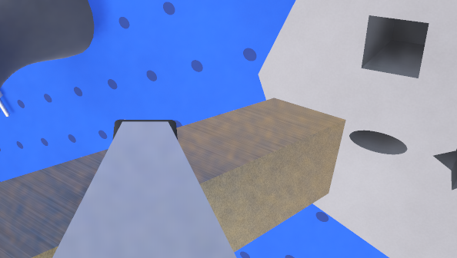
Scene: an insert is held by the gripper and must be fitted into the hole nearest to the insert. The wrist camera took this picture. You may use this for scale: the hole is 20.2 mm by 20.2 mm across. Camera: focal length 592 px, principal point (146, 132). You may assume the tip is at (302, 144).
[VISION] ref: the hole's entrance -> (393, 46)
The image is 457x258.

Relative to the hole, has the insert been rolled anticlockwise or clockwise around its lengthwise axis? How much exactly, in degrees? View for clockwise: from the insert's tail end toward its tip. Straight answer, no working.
Clockwise, 2 degrees
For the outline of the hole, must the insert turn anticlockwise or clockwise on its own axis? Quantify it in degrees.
Anticlockwise, 2 degrees
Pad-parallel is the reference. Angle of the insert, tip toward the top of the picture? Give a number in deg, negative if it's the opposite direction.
-9
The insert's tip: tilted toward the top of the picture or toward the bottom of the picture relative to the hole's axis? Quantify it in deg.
Down, 9 degrees
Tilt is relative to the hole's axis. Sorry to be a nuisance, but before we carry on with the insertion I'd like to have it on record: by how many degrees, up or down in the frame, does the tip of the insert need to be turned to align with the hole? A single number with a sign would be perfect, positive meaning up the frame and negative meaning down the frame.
+9°
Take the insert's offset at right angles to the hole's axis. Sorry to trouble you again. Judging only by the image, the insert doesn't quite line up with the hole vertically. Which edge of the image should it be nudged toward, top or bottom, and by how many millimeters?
Top, 2 mm
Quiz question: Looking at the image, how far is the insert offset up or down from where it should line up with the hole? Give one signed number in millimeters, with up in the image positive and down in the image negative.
-2 mm
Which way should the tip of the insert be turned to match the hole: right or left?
Left
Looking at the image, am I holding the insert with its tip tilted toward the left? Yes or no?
No
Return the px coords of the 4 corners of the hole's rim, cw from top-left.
(368, 15), (429, 23), (418, 78), (361, 68)
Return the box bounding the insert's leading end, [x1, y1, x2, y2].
[265, 100, 343, 188]
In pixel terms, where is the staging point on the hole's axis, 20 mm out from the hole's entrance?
(377, 62)
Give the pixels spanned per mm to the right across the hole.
2.9
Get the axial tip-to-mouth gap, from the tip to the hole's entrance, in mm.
85 mm
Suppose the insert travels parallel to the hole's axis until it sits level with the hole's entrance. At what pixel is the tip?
(393, 52)
